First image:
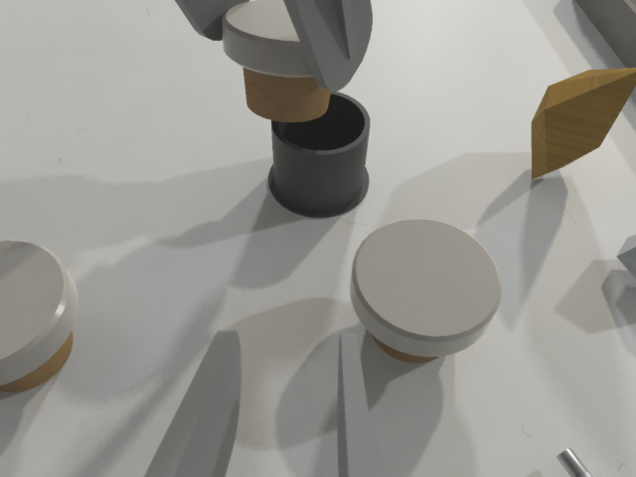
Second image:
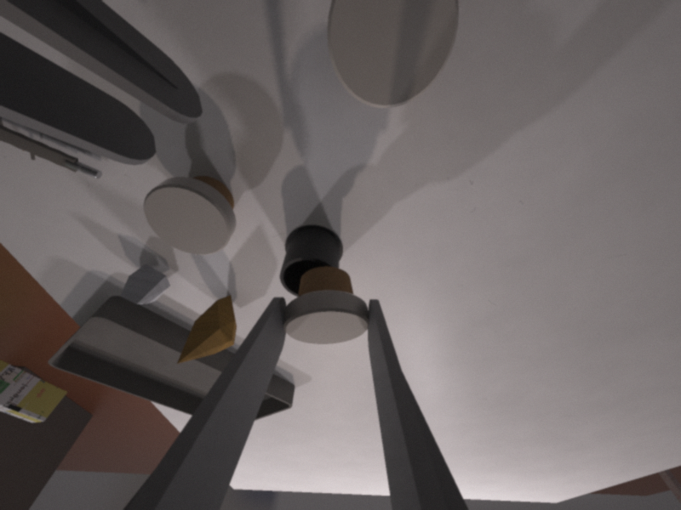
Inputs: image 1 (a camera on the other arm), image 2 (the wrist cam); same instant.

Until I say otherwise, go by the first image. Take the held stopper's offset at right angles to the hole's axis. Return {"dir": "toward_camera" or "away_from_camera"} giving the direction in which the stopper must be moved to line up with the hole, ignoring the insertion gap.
{"dir": "toward_camera"}
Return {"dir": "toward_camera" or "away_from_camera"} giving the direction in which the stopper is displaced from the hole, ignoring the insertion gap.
{"dir": "away_from_camera"}
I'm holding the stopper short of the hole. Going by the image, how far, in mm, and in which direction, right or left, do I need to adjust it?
10.2 mm, right
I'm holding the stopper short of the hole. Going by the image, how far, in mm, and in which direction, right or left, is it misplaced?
10.2 mm, left
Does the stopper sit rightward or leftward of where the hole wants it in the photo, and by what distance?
Leftward, 10.2 mm
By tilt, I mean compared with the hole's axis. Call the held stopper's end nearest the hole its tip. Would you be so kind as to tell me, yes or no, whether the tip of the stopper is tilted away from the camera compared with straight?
No
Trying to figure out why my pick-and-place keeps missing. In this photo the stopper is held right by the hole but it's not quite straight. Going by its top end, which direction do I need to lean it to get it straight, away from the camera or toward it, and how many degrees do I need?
Toward the camera, 13°
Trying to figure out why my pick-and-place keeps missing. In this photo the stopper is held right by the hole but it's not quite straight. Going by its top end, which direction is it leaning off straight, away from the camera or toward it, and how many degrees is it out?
Away from the camera, 13°
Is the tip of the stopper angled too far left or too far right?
Too far left
